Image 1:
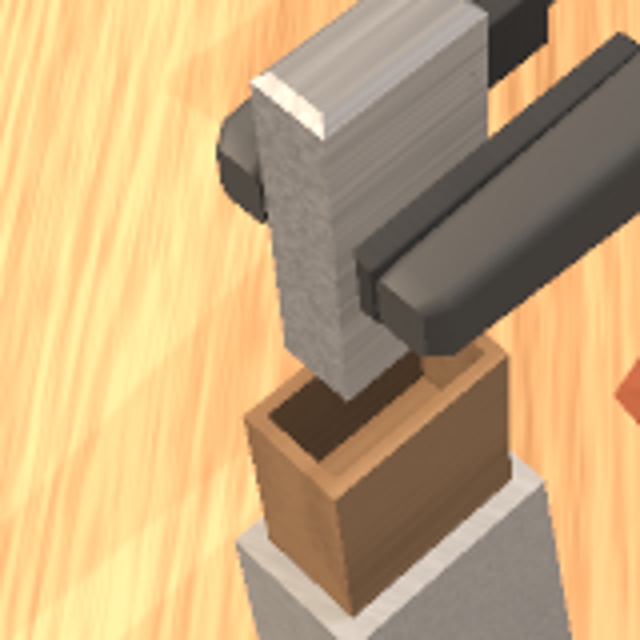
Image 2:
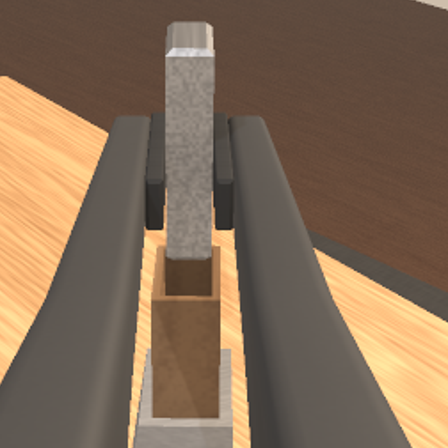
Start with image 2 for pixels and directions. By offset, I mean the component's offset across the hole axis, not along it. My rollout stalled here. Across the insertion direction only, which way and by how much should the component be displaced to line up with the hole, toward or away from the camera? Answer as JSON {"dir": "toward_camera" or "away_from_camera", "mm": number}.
{"dir": "away_from_camera", "mm": 2}
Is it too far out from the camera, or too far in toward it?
Too far in toward the camera, 2 mm.
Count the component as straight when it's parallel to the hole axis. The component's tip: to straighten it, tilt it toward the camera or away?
Toward, by 2°.
